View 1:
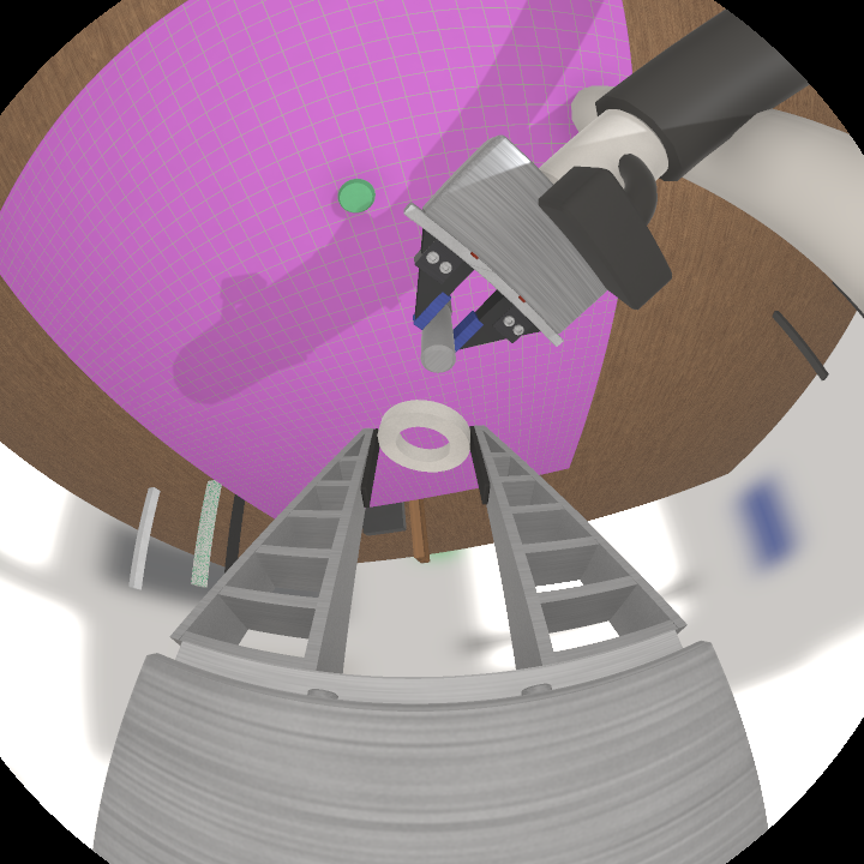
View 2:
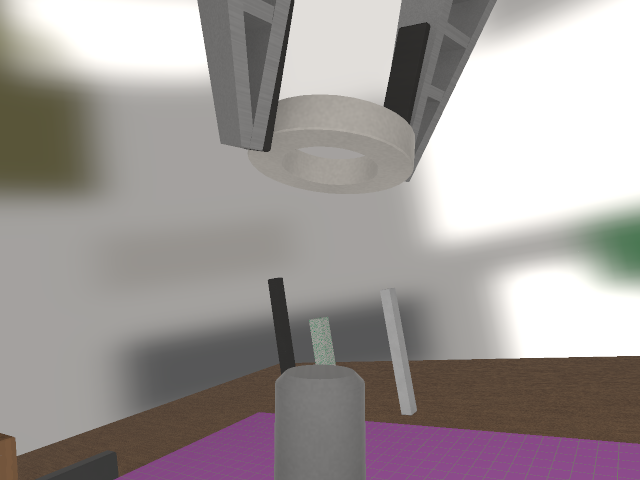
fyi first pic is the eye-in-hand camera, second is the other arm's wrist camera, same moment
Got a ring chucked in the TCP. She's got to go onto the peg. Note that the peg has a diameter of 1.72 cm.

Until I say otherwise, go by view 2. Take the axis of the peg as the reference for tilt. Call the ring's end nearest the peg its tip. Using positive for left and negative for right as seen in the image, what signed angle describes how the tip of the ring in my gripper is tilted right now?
6°

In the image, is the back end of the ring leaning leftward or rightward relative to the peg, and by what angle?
Rightward, 6°

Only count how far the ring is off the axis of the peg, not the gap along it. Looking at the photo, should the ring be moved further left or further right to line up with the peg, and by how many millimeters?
Further left, 2.1 mm

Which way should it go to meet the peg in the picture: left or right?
Left

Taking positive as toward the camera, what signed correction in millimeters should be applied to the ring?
+6.6 mm

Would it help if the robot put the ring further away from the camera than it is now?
No

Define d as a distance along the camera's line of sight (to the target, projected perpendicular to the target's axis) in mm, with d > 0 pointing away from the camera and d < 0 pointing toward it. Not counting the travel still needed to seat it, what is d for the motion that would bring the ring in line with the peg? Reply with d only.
-6.6

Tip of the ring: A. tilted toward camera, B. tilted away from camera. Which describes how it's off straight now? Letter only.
A

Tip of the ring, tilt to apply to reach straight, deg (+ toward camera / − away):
-5°

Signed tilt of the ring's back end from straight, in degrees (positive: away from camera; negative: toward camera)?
+5°
